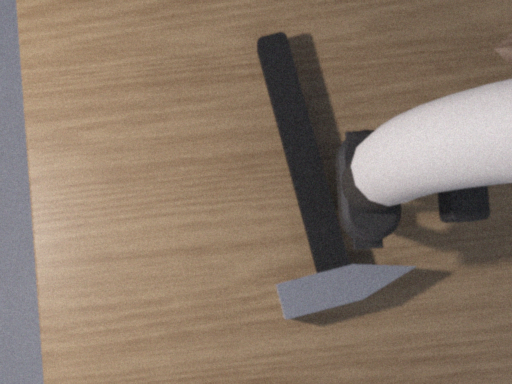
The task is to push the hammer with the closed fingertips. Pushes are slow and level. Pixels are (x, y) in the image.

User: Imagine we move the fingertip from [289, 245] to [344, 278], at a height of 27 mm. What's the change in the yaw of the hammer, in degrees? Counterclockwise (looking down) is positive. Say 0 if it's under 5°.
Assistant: 0
